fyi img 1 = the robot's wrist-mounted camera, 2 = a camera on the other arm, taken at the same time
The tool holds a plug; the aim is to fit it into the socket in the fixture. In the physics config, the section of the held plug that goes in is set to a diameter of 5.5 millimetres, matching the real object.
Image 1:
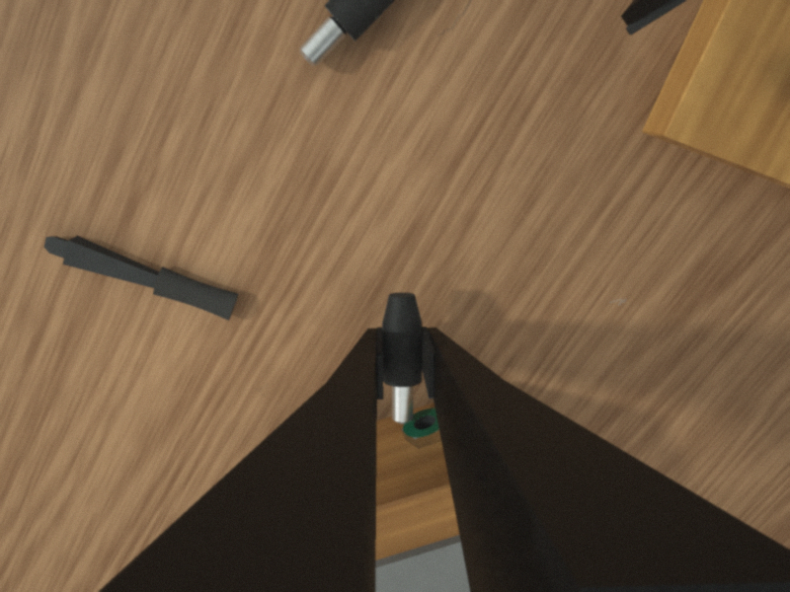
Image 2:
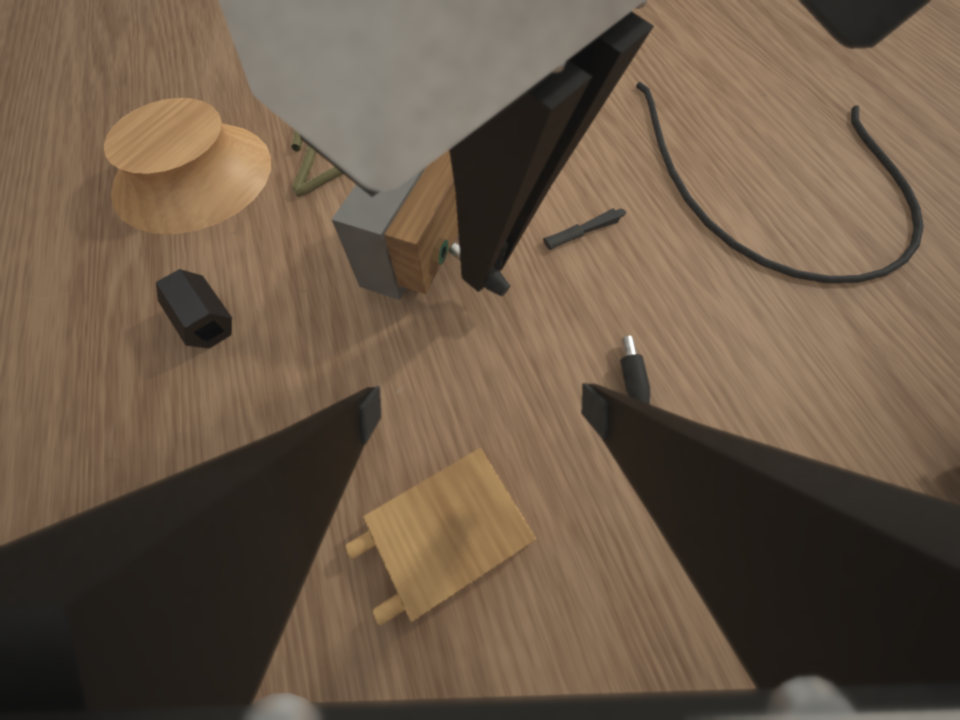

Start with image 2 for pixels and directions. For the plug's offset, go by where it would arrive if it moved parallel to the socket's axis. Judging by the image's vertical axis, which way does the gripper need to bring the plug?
Down
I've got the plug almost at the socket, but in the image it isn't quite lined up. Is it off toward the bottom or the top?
top
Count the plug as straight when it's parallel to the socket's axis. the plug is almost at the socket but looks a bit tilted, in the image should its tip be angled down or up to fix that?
its tip should be angled down.
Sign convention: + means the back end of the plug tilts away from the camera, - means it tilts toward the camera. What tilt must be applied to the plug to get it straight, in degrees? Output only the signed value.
+4
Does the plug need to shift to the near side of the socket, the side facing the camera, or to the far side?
near
